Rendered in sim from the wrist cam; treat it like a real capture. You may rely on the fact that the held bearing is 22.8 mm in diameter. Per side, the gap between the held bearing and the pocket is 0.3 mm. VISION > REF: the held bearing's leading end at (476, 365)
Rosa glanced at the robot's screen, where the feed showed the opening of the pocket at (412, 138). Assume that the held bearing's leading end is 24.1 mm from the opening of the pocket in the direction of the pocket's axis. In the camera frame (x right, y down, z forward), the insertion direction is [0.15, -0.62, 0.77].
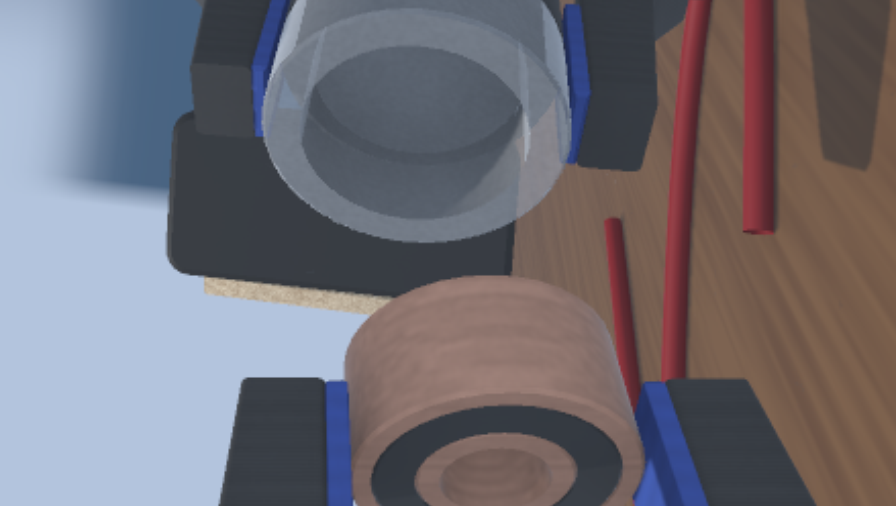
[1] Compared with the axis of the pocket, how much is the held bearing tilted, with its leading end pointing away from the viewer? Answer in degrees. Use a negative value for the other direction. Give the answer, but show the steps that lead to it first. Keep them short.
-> If it were straight, the held bearing would be seen about 53° from end-on
It's seen about 53° from end-on
Its rear end leans 53 - 53 = 0°
So: 0
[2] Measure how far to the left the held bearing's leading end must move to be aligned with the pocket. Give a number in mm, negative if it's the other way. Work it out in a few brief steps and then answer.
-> Leading end at (476, 365), pocket at (412, 138)
Gap along the axis ≈ 24.1 mm
Pushed straight in, it lands at (478, 173)
Its miss has a component of 67.9 px to the right
Scale that way ≈ 9.82 px/mm
Offset = 67.9 / 9.82 = 6.9 mm
So: 6.9
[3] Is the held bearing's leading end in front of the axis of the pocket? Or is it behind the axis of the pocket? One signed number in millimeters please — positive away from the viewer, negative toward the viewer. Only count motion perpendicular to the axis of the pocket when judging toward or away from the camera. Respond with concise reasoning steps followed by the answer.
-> Leading end at (476, 365), pocket at (412, 138)
Gap along the axis ≈ 24.1 mm
Pushed straight in, it lands at (478, 173)
Its miss has a component of 31.4 px away from the viewer
Scale that way ≈ 7.21 px/mm
Offset = 31.4 / 7.21 = 4.4 mm
So: 4.4
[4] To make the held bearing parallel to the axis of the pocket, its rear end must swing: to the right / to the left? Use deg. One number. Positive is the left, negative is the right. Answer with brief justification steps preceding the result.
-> Leading end at (476, 365)
10 mm back along its center line: (494, 471)
If it were straight, that would be at (475, 471)
The difference has a component of 18.6 px to the right
At about 13.08 px/mm, that's 18.6 / 13.08 = 1.4 mm
Its rear end leans asin(1.4 / 10) = 8° that way, so its leading end points to the left
So: 8
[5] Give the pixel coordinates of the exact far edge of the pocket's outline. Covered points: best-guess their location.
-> (410, 219)
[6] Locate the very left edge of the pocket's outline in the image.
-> (299, 132)
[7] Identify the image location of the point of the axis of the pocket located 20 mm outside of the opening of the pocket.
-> (399, 288)
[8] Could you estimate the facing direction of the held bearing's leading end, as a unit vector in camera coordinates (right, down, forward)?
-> [0.01, -0.61, 0.79]
